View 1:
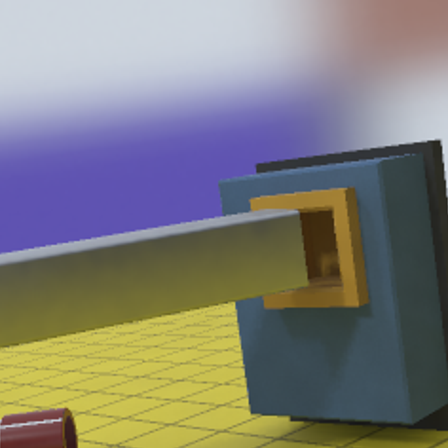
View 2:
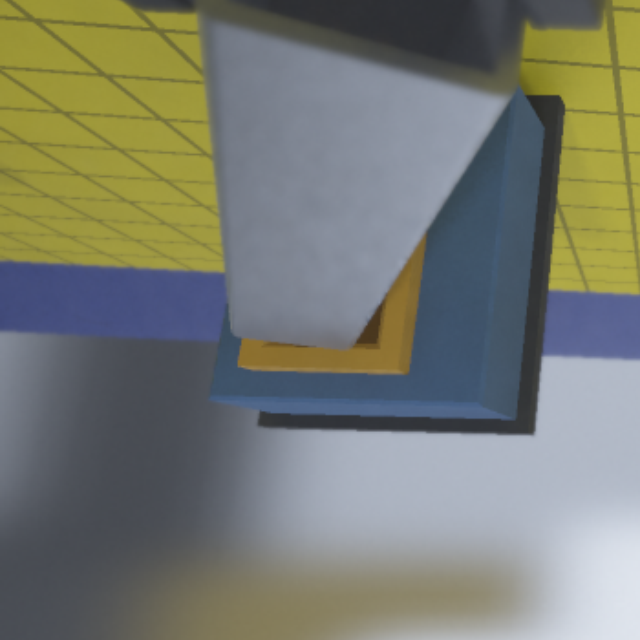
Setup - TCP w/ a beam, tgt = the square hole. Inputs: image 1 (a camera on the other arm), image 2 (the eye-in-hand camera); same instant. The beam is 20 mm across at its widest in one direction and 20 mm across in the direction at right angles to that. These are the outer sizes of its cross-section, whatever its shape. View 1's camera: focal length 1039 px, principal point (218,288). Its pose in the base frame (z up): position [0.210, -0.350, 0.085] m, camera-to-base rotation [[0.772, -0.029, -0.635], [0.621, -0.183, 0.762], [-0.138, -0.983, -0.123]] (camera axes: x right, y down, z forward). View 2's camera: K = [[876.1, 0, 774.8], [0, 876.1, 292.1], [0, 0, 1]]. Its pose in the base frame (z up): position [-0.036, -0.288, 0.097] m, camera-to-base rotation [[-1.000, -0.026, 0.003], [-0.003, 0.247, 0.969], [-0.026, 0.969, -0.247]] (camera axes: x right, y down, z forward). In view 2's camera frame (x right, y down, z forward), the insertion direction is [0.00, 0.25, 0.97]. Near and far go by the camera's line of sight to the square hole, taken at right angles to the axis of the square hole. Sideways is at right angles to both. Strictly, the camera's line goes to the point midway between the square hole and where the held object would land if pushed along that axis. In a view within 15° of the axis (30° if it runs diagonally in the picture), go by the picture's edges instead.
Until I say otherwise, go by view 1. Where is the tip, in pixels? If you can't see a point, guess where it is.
(287,247)
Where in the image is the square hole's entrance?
(302,251)
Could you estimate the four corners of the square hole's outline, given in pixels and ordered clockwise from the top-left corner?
(267,216), (330,210), (339,287), (277,289)
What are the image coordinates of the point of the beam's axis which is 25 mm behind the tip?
(198,263)
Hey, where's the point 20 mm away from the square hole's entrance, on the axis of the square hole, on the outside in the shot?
(258,263)
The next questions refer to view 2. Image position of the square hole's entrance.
(329,290)
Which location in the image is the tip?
(302,291)
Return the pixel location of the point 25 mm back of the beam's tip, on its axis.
(310,259)
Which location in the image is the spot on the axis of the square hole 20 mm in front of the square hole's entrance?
(272,261)
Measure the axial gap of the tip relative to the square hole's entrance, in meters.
0.008
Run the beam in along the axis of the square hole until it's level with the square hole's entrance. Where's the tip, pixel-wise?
(323,301)
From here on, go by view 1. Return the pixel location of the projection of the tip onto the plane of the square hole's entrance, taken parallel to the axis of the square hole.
(304,242)
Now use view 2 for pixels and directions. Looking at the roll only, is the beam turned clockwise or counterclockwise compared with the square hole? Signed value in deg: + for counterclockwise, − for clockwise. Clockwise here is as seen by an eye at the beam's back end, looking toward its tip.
-1.1
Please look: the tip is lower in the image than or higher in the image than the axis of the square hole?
Lower
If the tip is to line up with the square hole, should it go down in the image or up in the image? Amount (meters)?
0.002 m up
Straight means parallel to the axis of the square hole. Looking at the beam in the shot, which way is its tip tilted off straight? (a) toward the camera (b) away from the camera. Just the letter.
b
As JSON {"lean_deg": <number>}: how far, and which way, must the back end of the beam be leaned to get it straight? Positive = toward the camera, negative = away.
{"lean_deg": -27.7}
